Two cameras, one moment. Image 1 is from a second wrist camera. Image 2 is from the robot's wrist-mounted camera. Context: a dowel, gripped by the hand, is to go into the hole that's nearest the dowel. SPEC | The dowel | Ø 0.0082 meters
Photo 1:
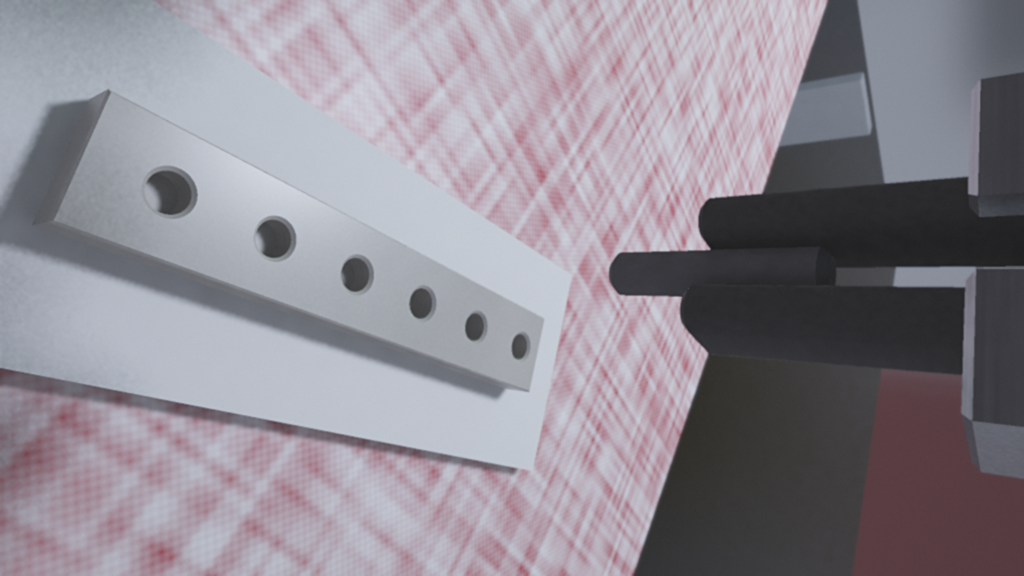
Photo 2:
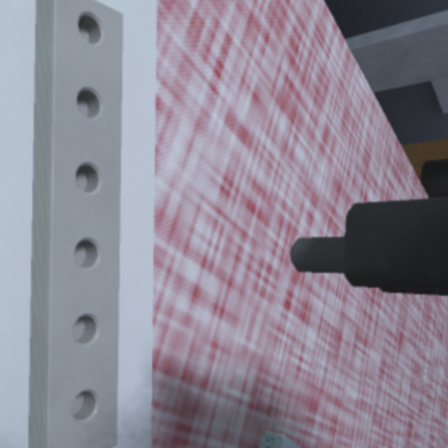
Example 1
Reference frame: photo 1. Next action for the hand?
It's lined up and straight, so push it straight in.
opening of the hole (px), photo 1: (357, 274)
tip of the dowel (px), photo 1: (615, 273)
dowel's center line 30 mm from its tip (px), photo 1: (782, 273)
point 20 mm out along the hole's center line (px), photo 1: (406, 274)
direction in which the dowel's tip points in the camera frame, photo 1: [-0.78, 0.00, 0.63]
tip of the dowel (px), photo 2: (295, 254)
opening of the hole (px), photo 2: (88, 254)
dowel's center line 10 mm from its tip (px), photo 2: (335, 254)
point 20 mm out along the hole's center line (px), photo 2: (127, 254)
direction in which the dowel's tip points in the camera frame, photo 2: [-0.77, 0.00, 0.64]
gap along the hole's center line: 79 mm
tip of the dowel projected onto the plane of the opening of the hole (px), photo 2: (87, 253)
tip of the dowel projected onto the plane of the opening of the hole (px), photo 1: (357, 274)
